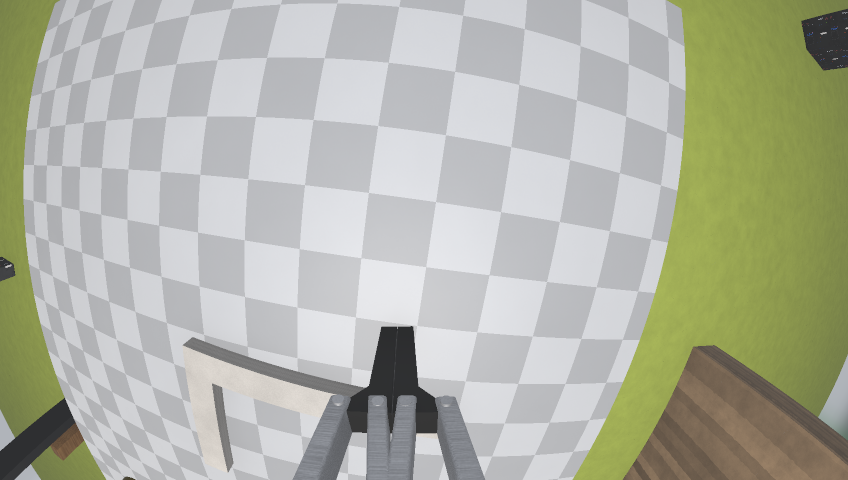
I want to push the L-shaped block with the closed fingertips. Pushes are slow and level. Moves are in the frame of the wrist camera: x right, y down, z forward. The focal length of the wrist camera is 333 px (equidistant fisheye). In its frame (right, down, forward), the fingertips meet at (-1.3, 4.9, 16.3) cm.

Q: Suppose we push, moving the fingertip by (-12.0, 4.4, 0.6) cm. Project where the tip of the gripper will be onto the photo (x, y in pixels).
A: (214, 386)

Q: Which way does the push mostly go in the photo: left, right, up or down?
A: left

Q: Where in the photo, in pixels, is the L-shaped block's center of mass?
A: (269, 408)

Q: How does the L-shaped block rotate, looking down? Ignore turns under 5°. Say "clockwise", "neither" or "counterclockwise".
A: counterclockwise

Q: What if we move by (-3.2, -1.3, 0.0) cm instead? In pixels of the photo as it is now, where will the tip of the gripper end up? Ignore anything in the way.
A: (336, 311)
